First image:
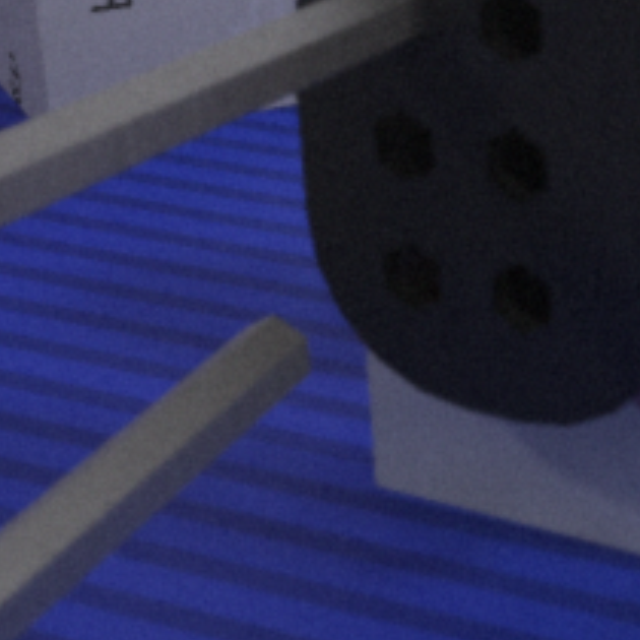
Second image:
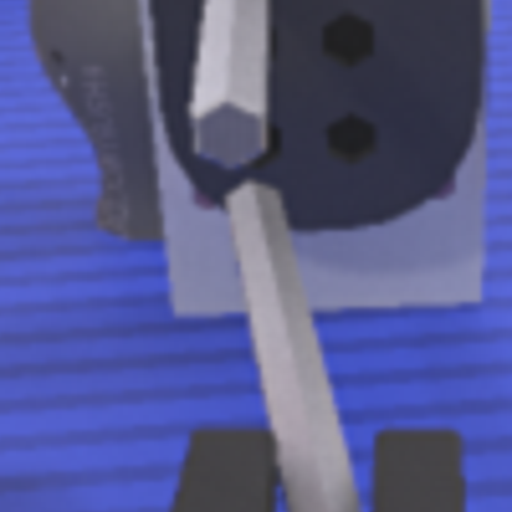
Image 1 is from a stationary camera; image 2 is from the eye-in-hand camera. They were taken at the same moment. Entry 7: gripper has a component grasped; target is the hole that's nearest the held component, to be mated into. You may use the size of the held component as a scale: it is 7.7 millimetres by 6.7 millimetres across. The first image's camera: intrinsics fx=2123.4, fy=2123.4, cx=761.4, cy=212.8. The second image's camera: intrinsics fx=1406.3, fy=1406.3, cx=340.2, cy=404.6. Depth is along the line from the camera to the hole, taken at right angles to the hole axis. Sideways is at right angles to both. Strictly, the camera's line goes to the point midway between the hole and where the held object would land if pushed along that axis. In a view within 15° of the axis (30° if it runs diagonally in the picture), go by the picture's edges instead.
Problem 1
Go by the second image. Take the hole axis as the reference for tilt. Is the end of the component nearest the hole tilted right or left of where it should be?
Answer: left

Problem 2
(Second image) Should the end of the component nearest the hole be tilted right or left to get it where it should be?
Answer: right

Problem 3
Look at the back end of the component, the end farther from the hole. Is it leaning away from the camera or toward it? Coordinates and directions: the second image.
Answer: Away

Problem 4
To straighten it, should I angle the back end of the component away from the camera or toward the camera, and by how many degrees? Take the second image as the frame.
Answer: Toward the camera, 2 degrees
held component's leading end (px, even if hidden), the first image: (281, 347)
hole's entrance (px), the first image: (412, 276)
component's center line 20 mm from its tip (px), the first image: (164, 448)
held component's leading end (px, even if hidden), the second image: (253, 205)
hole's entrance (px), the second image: (257, 143)
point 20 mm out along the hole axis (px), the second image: (255, 205)
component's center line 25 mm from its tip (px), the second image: (276, 308)
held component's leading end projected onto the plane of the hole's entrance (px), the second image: (255, 137)
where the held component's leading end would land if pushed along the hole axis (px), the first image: (410, 268)

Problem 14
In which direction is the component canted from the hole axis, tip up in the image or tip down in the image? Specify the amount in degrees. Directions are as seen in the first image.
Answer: 6° up

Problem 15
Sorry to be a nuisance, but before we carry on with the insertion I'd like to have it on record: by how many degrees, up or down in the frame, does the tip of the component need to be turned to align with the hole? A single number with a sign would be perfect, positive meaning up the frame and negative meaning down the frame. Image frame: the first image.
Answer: -6°
